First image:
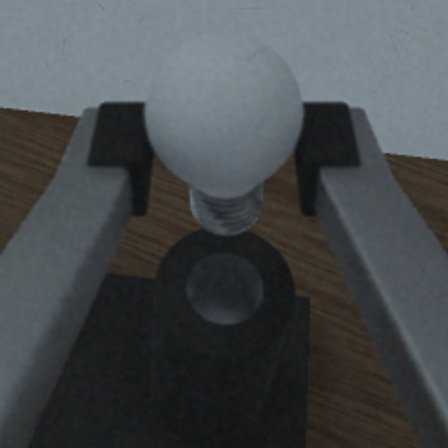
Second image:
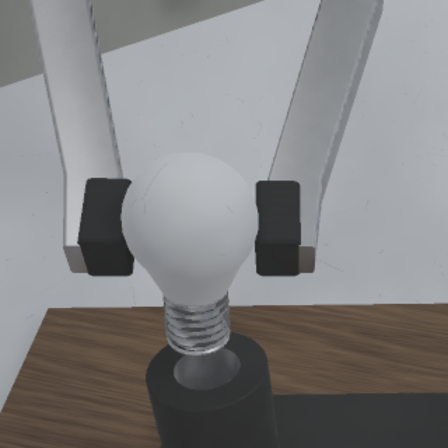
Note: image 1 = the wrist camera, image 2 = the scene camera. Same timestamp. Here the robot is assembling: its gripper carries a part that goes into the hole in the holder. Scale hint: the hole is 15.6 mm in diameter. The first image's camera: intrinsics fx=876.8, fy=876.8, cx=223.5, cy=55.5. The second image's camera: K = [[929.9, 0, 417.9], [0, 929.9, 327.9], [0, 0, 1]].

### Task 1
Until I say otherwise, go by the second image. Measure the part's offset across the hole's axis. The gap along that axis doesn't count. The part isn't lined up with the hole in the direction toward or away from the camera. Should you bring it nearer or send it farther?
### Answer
Farther
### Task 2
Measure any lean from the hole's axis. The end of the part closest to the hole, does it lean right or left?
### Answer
It leans left.
